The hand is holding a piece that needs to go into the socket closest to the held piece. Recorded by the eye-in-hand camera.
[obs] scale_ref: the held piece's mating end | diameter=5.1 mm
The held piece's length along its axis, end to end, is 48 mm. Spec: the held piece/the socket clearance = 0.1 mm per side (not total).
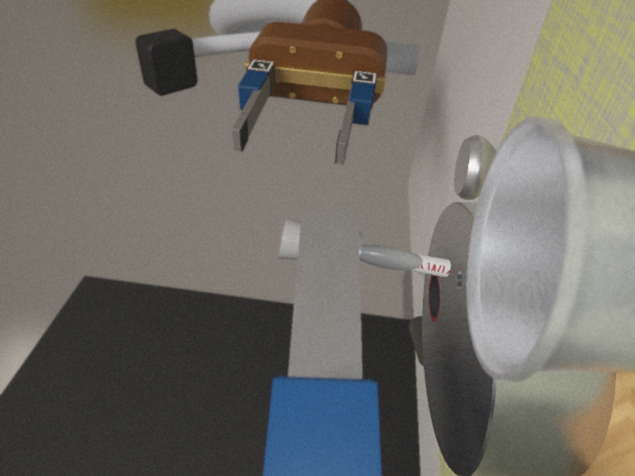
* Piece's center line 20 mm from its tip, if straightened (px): (376, 266)
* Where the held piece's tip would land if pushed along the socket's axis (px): (466, 269)

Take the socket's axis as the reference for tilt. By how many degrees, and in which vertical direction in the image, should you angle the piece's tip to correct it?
8° up
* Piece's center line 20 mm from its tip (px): (379, 255)

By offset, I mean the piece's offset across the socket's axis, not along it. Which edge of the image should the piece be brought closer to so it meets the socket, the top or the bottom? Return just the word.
bottom

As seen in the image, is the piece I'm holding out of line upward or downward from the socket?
upward
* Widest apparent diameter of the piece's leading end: 18 px
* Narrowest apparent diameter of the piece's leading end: 6 px
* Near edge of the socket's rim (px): (462, 280)
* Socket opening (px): (459, 279)

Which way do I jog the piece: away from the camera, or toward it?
away

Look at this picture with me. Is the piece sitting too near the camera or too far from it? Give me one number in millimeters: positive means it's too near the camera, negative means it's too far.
+6.7 mm
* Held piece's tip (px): (447, 268)
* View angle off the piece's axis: 70°
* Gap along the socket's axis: 5.4 mm
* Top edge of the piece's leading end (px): (448, 259)

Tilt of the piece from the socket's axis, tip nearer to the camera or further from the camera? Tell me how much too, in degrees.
6° further

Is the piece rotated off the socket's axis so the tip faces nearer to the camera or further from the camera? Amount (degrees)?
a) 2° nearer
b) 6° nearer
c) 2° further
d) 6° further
d
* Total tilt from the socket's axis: 10°
